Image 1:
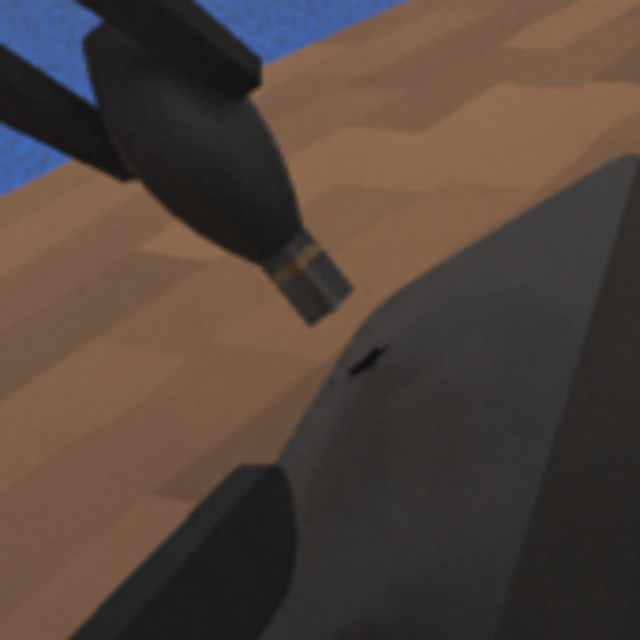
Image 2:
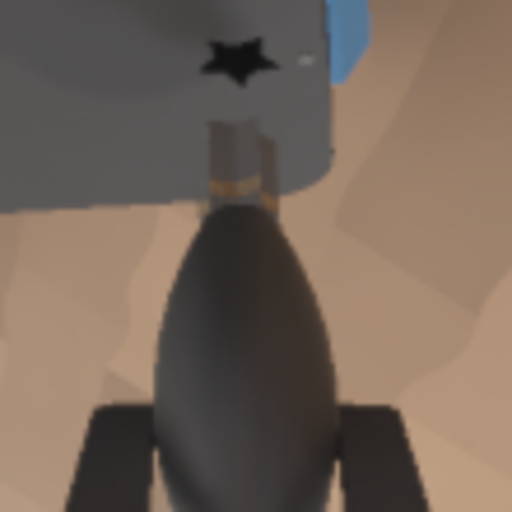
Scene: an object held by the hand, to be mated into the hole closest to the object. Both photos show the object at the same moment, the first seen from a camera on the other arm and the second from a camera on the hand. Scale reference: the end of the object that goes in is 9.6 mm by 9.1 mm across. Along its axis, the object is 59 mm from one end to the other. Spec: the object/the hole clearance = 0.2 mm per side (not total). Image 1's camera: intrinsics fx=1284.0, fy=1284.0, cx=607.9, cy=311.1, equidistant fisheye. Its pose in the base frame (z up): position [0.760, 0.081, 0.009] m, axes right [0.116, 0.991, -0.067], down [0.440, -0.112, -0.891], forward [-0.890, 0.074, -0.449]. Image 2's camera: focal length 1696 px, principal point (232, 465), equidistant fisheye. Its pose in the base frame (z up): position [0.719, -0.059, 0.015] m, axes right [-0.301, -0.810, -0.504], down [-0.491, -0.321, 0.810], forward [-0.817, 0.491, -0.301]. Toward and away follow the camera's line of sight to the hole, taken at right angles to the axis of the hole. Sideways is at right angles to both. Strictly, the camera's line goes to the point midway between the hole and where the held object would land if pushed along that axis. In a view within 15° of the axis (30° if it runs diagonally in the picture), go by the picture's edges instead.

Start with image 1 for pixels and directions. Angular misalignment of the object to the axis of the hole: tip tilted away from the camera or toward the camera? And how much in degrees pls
toward, 1.5°
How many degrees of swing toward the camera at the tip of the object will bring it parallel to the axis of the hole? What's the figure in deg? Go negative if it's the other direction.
-1.5
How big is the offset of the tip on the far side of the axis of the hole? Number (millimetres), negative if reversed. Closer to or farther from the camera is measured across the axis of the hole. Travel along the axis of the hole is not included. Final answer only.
1
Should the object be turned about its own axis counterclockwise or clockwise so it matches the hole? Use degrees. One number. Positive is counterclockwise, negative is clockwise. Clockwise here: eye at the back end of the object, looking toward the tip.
0.8
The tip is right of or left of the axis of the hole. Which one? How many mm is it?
right, 1 mm
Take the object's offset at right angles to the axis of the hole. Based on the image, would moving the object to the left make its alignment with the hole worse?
No
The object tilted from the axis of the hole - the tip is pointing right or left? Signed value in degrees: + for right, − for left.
1.0
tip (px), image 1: (331, 308)
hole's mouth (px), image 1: (366, 362)
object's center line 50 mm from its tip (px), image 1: (137, 65)
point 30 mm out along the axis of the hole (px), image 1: (252, 217)
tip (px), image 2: (235, 136)
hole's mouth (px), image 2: (238, 61)
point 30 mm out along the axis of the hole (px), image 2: (238, 270)
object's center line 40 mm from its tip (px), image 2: (246, 438)
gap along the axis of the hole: 10 mm
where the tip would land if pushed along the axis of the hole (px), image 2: (235, 68)
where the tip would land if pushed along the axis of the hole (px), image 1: (370, 356)
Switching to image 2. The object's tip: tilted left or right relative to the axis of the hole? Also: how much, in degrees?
left, 1.7°
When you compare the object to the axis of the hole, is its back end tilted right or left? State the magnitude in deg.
right, 1.7°
